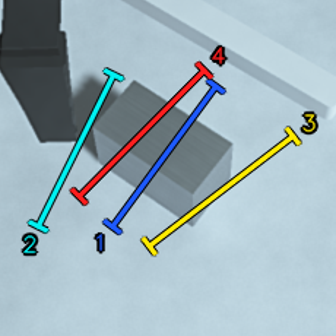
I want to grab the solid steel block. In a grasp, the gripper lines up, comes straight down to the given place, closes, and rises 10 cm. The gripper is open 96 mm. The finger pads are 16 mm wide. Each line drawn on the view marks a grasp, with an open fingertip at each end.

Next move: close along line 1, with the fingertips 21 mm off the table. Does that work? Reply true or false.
true
